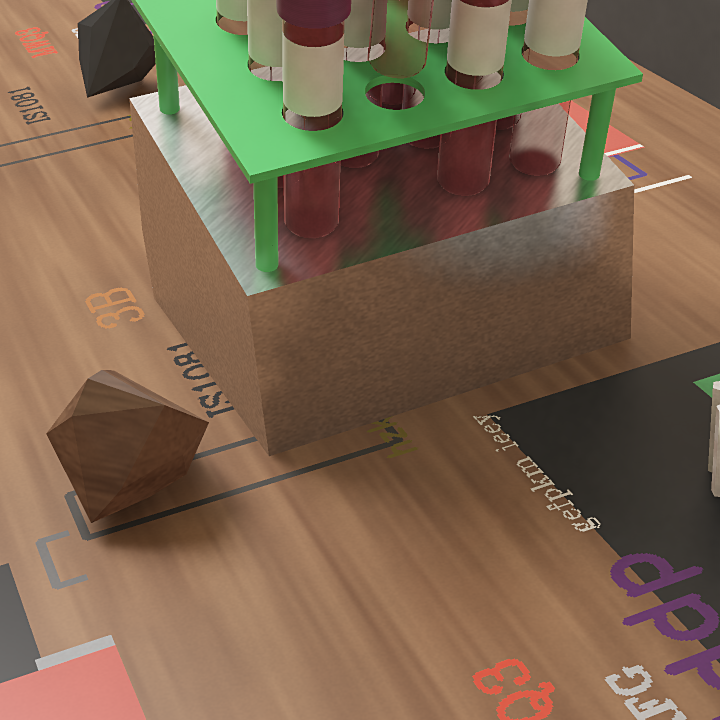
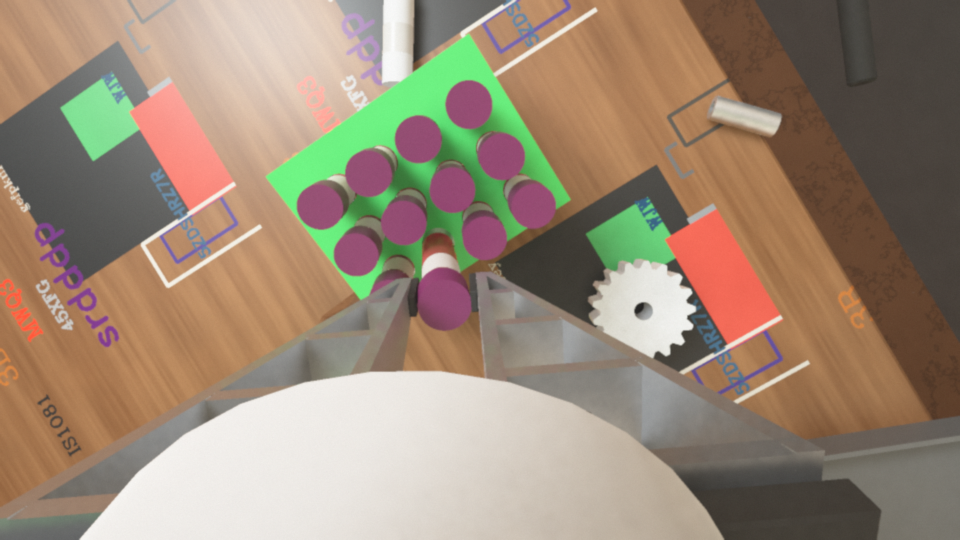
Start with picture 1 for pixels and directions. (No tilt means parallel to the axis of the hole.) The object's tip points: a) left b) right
a

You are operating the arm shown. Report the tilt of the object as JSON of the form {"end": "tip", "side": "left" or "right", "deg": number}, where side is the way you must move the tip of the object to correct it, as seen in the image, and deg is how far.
{"end": "tip", "side": "right", "deg": 2.2}
